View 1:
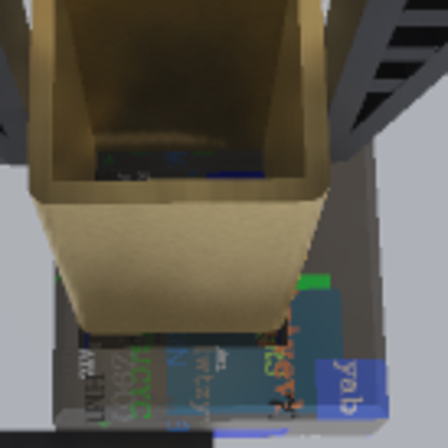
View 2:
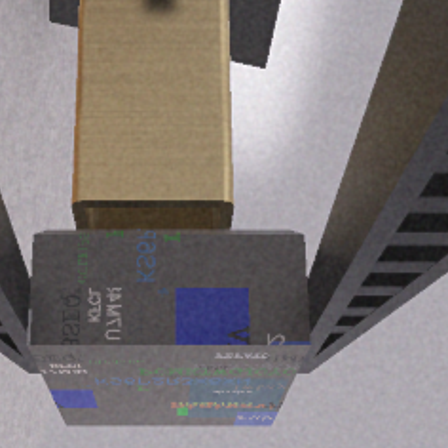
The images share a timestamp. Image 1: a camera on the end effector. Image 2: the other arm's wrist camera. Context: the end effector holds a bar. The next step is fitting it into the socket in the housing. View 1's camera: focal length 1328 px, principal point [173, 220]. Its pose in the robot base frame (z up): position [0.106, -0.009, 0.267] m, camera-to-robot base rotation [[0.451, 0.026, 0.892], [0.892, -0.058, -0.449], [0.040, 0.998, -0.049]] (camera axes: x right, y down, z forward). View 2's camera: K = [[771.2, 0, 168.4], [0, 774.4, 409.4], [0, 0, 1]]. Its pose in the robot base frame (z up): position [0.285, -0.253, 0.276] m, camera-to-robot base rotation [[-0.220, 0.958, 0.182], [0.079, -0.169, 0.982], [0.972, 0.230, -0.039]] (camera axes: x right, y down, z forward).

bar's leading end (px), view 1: [180, 232]
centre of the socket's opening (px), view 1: [181, 245]
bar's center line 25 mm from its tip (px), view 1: [179, 179]
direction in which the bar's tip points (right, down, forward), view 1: [0.01, 0.28, 0.96]
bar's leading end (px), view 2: [154, 241]
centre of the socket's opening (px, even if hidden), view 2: [153, 275]
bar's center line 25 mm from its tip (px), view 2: [154, 133]
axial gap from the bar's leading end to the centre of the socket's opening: 7 mm
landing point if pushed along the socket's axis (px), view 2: [153, 275]
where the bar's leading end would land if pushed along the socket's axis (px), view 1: [180, 245]
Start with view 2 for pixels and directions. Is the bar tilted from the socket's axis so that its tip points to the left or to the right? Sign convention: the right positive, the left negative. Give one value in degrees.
0
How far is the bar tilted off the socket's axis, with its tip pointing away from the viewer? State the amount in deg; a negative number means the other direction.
0
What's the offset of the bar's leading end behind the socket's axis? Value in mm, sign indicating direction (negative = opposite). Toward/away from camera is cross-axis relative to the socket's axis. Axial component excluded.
0
